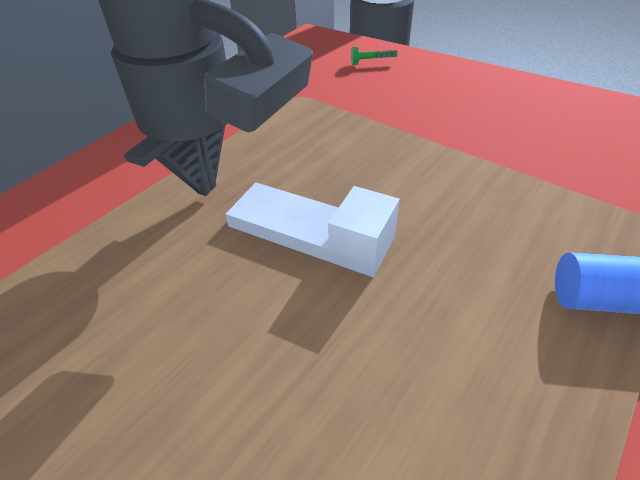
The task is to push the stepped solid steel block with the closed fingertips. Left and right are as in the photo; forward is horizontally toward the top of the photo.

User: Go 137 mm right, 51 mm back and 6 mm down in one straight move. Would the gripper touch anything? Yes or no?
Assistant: Yes
